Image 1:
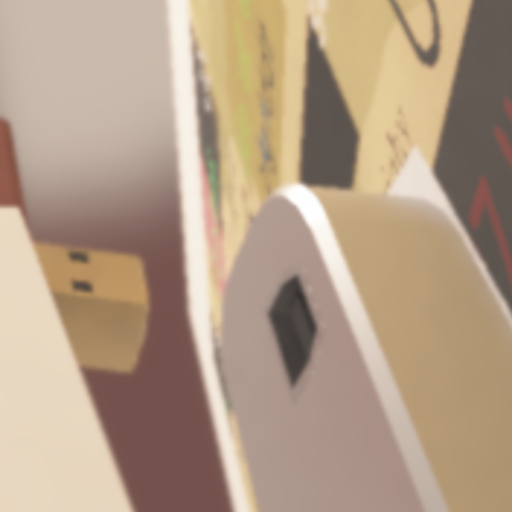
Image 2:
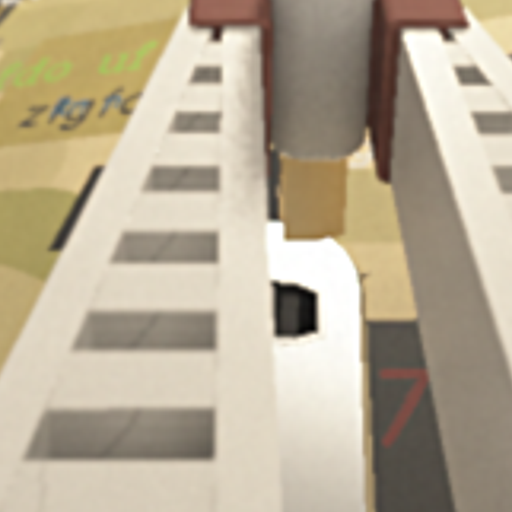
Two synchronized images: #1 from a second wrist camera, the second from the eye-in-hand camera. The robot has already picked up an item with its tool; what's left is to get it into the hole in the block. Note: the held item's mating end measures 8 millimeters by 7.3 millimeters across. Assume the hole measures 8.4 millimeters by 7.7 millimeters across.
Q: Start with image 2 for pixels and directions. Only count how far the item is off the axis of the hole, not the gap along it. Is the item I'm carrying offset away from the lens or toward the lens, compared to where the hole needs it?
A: It's offset toward the lens.
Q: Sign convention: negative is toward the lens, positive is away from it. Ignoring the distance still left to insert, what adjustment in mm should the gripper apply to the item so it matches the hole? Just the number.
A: 1.5
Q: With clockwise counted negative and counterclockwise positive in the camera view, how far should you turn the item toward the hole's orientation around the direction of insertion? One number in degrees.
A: -6°
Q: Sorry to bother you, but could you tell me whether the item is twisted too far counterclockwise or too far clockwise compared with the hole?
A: Counterclockwise
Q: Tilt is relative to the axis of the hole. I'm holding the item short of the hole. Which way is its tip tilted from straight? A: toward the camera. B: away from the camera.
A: A
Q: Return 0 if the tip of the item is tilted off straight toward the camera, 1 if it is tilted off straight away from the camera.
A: 0
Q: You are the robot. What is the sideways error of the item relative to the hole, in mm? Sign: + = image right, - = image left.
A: +2.2 mm
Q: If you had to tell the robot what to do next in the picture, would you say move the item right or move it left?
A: I'd say move it left.
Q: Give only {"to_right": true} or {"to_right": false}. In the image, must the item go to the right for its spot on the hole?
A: {"to_right": false}
